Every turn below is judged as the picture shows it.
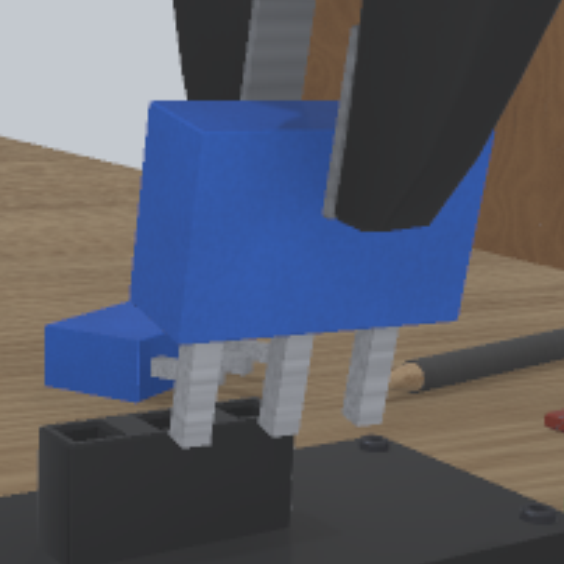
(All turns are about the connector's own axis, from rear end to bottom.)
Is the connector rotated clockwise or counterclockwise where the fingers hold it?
clockwise
